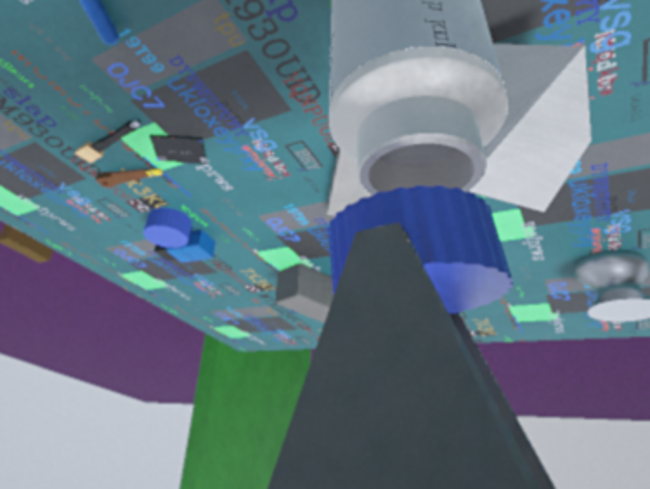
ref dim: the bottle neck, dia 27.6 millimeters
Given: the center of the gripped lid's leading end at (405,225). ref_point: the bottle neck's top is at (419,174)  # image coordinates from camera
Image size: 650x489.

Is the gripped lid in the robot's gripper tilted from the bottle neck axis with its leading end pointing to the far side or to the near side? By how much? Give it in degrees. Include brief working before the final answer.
If it were straight, the gripped lid would be seen about 60° from end-on
It's seen about 65° from end-on
Its tail end leans 65 - 60 = 5° to the far side, so its leading end points to the near side
Answer: 5 deg to the near side
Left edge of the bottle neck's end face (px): (360,180)
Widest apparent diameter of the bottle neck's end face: 124 px
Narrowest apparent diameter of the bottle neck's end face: 68 px
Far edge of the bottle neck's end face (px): (421,205)
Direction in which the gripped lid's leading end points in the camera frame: [0.03, -0.84, 0.54]
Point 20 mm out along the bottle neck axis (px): (428,254)
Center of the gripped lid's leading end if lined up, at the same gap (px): (424,219)
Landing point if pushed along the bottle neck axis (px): (402,182)
